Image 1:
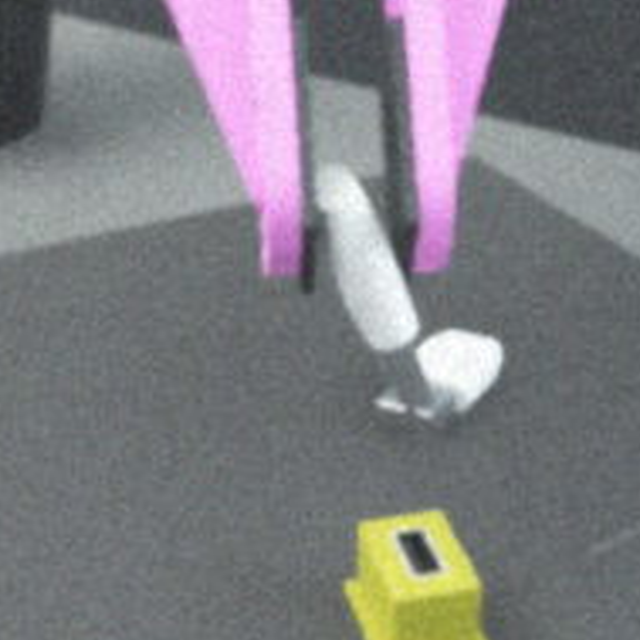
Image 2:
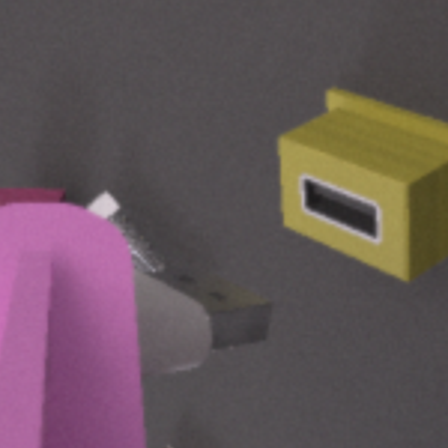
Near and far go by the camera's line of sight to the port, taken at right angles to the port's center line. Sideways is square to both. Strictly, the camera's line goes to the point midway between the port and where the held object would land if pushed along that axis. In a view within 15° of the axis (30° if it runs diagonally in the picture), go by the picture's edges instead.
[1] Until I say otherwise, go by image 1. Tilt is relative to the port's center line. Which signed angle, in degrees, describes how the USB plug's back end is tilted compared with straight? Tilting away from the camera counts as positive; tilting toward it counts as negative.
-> -5°
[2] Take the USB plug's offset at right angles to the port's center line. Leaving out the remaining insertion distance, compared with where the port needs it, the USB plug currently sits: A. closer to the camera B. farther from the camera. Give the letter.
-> B
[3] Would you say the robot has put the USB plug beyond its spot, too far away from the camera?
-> Yes
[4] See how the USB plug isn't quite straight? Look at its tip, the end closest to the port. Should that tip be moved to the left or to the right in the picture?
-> Left
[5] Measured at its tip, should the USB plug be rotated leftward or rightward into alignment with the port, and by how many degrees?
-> Leftward, 20°
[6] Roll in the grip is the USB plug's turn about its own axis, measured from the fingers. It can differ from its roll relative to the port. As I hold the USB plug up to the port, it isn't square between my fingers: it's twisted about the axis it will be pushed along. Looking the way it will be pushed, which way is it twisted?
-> Counterclockwise
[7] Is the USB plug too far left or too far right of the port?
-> left
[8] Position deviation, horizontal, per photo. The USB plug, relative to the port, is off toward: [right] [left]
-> Left
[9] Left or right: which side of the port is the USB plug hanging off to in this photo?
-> left
